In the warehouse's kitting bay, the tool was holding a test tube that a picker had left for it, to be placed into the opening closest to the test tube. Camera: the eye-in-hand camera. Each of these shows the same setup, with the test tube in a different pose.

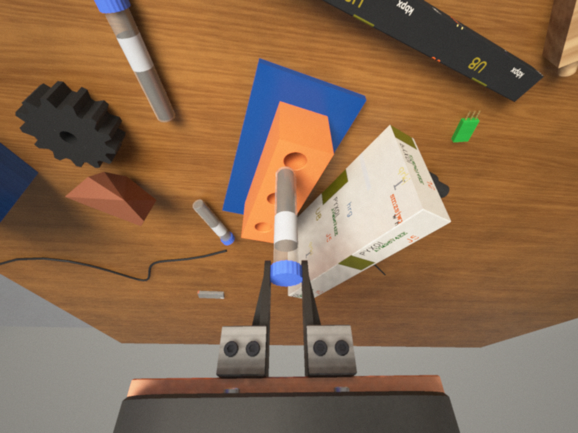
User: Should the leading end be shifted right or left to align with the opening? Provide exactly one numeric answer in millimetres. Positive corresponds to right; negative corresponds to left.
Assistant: 6.1

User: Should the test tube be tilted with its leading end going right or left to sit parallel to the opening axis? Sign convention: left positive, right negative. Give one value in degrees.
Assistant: 0.0

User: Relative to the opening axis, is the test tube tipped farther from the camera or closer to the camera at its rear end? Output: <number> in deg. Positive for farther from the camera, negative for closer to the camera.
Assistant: 0.0

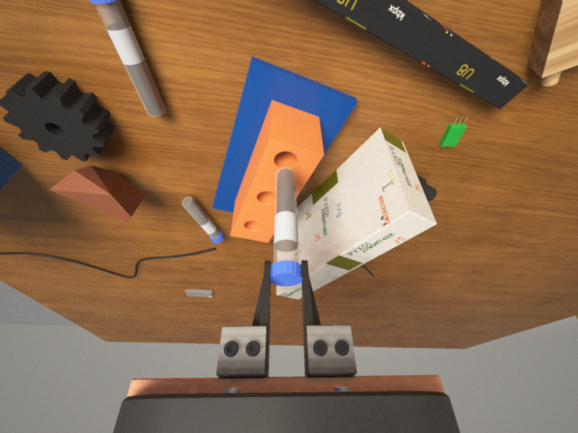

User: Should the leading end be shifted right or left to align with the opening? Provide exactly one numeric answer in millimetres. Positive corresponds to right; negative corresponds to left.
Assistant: 0.0

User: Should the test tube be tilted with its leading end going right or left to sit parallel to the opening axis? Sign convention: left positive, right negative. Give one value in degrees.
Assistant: 0.0

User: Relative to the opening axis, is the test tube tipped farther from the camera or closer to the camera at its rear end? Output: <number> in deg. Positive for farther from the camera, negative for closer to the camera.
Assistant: 0.0

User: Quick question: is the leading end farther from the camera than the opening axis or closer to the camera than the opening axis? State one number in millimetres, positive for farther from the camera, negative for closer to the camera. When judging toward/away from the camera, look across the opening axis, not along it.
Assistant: 0.0

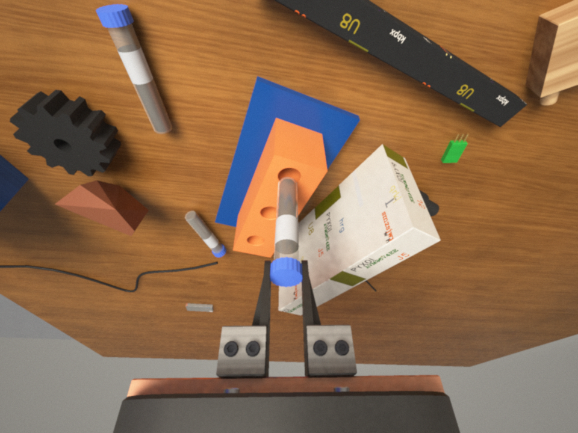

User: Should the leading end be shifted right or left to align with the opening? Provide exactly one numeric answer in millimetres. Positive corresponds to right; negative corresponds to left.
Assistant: 1.2

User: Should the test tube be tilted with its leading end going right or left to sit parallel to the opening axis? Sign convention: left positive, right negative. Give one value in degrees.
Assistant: 0.7

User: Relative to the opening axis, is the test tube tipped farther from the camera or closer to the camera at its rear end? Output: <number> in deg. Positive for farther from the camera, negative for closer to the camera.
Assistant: -5.9

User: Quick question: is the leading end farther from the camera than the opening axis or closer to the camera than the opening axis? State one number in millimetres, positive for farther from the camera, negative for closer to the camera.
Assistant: 1.6

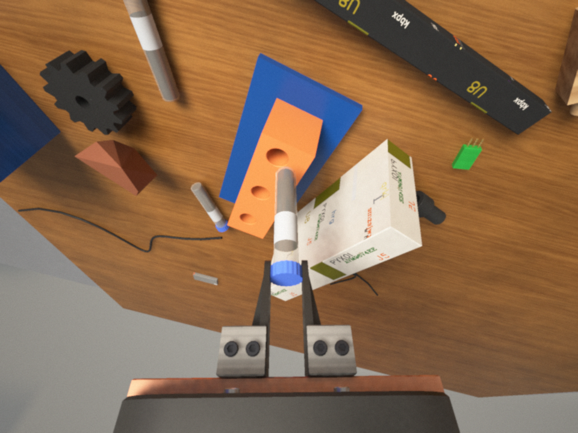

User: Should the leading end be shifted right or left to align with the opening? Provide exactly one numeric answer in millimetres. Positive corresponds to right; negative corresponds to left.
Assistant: -7.9

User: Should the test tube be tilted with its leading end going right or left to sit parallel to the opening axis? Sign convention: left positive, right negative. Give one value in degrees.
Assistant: -11.7

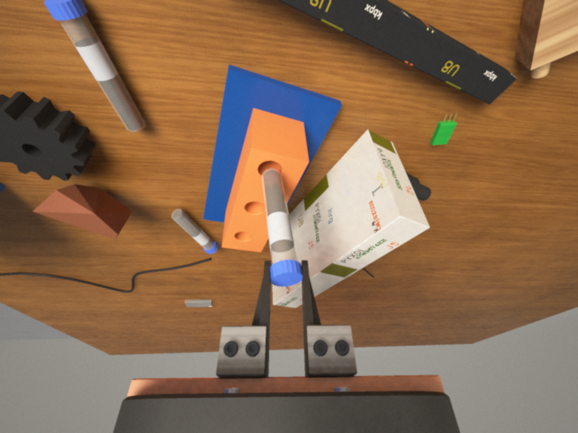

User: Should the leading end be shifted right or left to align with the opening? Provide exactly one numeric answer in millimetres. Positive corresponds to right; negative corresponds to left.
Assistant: -0.9

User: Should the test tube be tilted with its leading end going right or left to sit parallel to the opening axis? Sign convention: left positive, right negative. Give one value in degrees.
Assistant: -5.2

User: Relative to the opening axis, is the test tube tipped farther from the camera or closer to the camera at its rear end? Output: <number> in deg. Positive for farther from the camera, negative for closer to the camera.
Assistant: -0.9

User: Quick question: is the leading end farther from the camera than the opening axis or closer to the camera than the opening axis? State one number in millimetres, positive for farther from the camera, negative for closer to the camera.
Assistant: 1.4

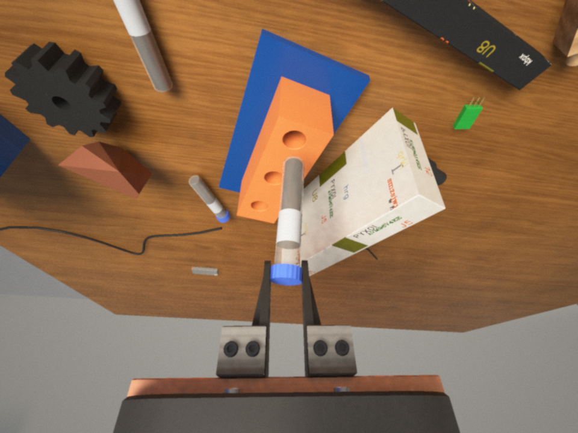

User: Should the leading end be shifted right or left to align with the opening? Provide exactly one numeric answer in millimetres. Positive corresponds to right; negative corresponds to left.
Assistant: 0.0

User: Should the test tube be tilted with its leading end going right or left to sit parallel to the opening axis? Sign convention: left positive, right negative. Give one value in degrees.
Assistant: 2.6

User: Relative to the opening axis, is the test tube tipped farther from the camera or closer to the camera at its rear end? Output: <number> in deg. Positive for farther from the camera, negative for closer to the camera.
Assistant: 5.7

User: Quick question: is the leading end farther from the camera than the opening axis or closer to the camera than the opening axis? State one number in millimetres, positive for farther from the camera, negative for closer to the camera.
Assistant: -1.6

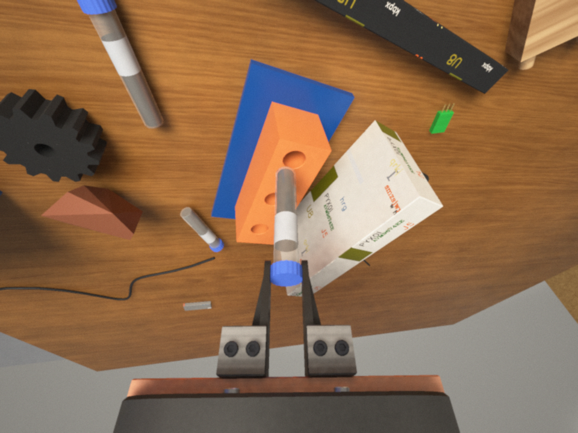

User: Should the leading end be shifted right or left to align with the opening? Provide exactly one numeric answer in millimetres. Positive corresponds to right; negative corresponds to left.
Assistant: 7.1

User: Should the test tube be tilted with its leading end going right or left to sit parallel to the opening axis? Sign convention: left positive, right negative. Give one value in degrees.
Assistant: 7.9

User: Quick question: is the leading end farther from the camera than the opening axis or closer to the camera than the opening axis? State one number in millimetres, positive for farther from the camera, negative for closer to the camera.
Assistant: -2.0

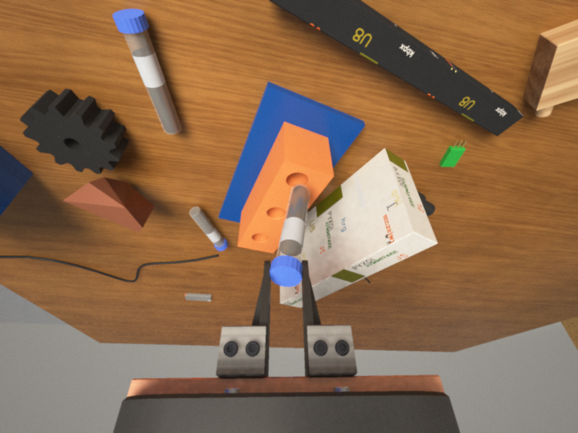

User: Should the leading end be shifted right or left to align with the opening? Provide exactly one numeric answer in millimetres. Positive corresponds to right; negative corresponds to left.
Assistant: -2.0

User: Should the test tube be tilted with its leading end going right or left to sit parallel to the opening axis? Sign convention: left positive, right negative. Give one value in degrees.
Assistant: 7.5

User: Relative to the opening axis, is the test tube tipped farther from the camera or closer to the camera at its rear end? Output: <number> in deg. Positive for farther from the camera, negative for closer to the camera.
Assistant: -14.1

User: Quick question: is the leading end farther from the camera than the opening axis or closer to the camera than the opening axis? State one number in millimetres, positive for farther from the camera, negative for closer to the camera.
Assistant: -0.1
